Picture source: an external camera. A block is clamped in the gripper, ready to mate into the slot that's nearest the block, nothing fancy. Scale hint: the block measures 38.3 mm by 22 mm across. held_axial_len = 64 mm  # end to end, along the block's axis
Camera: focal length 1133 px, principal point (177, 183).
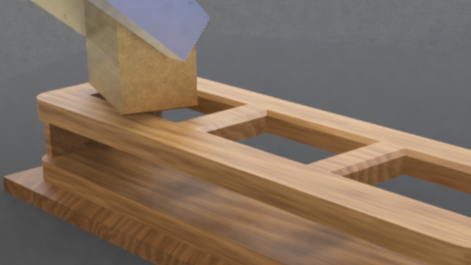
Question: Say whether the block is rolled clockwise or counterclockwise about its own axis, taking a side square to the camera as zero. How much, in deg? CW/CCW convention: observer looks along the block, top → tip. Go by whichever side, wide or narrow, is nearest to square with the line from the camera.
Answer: 15 degrees counterclockwise
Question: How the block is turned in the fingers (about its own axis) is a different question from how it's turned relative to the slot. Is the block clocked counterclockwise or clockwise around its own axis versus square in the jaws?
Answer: clockwise
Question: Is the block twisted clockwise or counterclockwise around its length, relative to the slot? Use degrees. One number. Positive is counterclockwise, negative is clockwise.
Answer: -20
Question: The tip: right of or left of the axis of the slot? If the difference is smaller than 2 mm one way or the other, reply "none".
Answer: left
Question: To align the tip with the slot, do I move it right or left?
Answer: right
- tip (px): (141, 95)
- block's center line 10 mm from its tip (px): (139, 62)
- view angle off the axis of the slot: 75 degrees
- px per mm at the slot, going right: 3.4
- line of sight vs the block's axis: 75 degrees
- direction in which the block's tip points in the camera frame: [0.04, 0.94, 0.33]
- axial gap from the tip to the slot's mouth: 1.6 mm
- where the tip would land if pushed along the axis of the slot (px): (141, 101)
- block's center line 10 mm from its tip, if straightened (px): (139, 62)
